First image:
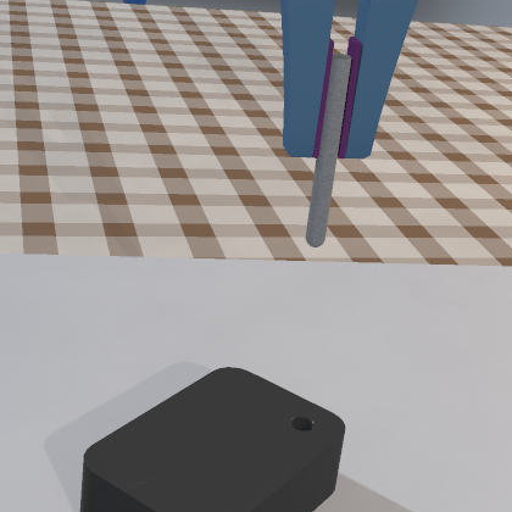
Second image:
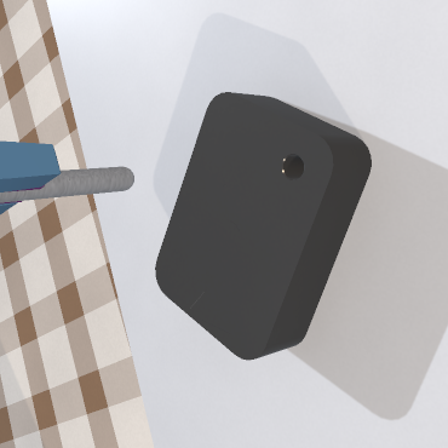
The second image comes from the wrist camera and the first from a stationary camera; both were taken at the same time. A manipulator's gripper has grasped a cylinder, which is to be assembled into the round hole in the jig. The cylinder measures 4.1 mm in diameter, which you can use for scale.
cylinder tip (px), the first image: (314, 246)
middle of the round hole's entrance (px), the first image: (302, 423)
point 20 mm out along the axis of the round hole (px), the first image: (314, 346)
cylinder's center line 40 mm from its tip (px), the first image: (340, 62)
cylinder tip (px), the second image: (131, 178)
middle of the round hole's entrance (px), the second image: (292, 167)
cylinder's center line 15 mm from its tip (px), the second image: (60, 183)
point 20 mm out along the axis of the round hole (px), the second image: (233, 168)
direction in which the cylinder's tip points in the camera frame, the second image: [0.72, 0.02, 0.69]
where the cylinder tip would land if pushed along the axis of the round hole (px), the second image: (281, 174)
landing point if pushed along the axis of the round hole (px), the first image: (287, 424)

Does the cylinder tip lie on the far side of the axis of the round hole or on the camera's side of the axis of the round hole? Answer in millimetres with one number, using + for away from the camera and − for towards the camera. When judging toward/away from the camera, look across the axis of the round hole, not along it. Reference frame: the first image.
-1

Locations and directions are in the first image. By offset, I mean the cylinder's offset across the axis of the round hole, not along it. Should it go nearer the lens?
No

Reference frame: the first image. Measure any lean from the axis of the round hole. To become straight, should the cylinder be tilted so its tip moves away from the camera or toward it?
It should be tilted so its tip moves toward the camera.

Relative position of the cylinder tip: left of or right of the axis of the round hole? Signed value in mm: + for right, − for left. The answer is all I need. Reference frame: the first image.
-3

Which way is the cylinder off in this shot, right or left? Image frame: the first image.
It's off to the left.

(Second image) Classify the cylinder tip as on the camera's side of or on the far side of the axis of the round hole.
far side

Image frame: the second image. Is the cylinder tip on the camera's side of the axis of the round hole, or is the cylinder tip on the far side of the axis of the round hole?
far side

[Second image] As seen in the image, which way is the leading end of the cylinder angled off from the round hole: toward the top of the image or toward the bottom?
top

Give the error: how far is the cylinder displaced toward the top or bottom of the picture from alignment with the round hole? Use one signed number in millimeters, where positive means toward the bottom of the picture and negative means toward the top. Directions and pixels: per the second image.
+1 mm
